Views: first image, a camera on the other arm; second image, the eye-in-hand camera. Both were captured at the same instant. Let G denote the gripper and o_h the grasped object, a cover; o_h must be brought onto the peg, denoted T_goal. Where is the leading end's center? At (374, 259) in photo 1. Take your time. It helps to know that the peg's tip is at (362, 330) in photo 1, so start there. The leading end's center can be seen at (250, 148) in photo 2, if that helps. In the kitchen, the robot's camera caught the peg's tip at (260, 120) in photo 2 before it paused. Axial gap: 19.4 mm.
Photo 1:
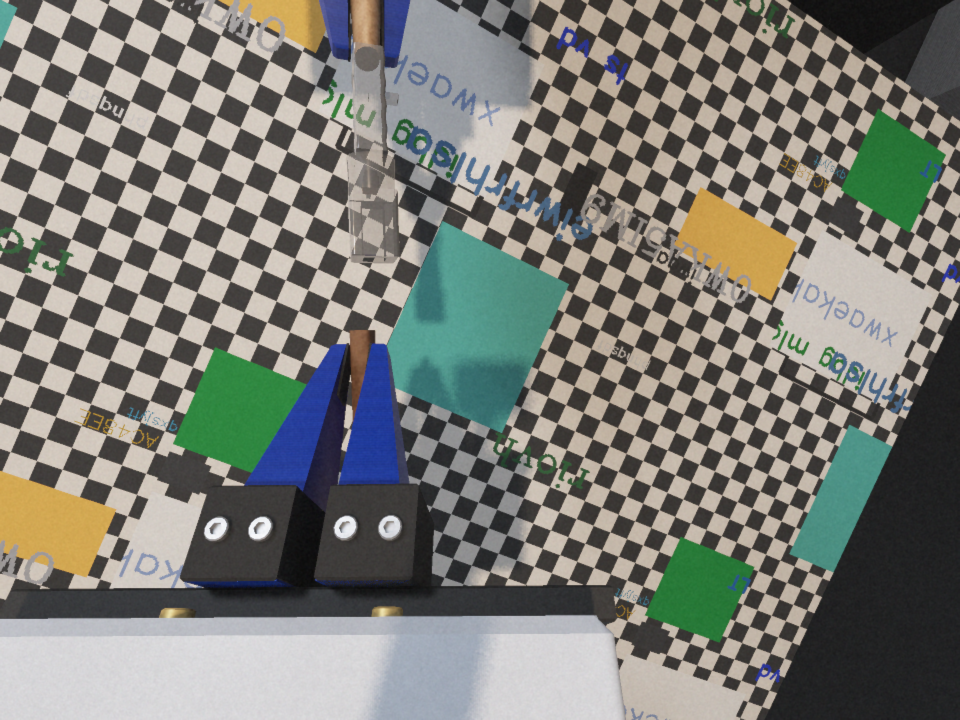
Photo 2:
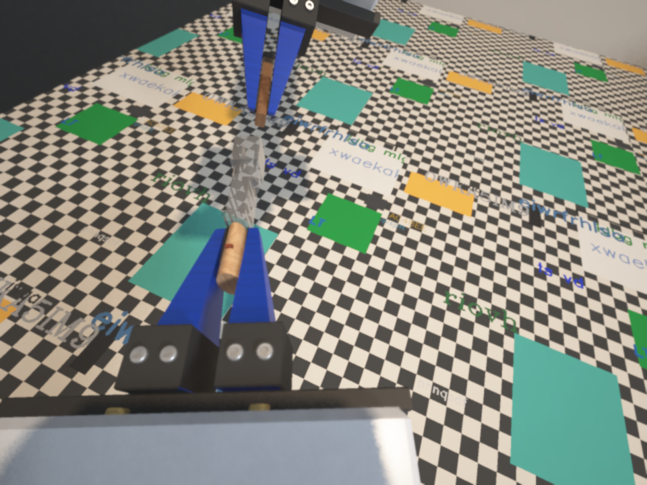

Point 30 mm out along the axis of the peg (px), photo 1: (359, 217)
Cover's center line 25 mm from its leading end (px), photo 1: (370, 166)
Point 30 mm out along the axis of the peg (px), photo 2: (255, 158)
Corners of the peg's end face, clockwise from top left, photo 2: (255, 112), (266, 114), (264, 127), (254, 125)
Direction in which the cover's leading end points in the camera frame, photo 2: [-0.04, -0.82, 0.58]
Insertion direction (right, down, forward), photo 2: [-0.04, -0.83, 0.56]
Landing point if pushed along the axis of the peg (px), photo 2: (254, 125)
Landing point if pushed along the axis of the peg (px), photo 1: (376, 330)
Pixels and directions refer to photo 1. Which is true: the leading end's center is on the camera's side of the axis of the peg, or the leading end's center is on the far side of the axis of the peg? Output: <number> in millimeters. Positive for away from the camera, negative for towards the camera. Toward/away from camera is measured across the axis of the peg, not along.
+2.9
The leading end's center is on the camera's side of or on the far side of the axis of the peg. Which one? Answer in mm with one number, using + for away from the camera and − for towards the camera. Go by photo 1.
+2.9
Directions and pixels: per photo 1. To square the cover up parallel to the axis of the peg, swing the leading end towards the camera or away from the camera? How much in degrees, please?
1° towards
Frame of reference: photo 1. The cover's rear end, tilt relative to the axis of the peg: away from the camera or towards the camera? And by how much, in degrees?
1° towards
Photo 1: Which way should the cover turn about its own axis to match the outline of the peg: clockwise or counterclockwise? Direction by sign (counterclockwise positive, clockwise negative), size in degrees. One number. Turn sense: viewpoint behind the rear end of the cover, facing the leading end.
-18
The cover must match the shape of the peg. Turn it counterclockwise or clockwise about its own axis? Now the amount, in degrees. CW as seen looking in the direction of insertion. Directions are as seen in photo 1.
18° clockwise
